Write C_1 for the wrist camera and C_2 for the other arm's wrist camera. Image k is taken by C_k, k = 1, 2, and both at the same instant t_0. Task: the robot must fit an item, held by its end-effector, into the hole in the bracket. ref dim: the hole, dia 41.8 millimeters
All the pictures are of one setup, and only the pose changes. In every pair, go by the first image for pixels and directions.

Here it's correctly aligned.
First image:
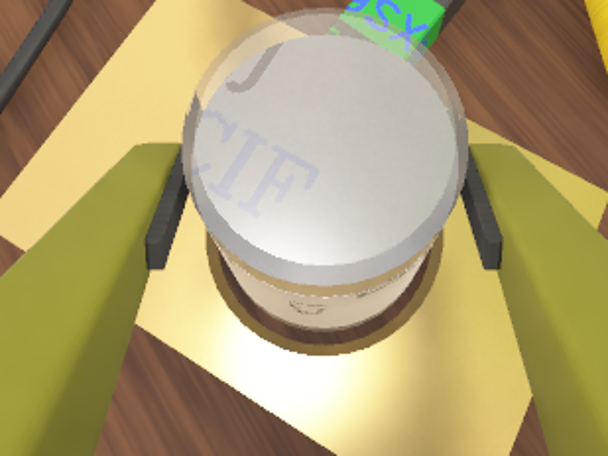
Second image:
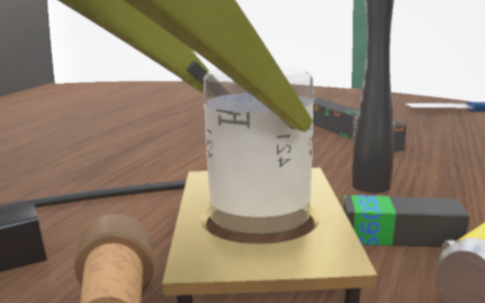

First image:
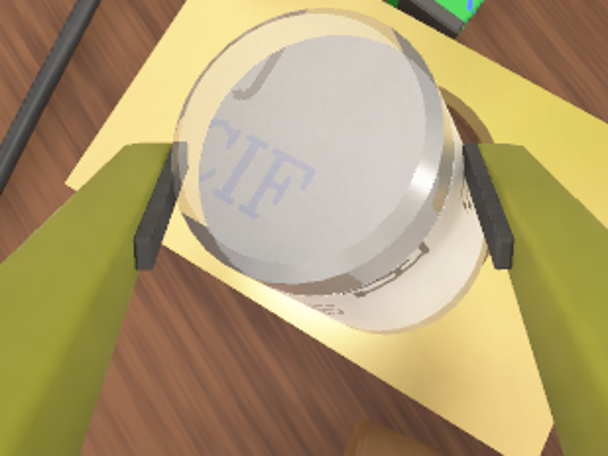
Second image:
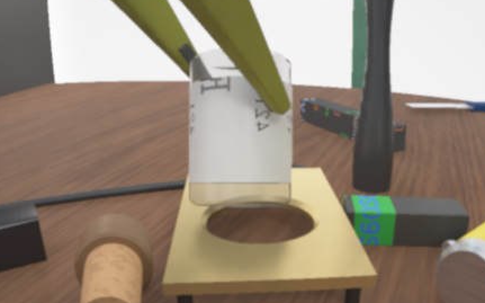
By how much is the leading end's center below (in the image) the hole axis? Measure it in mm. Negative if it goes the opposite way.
+8
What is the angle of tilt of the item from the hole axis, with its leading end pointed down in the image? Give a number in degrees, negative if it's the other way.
+12
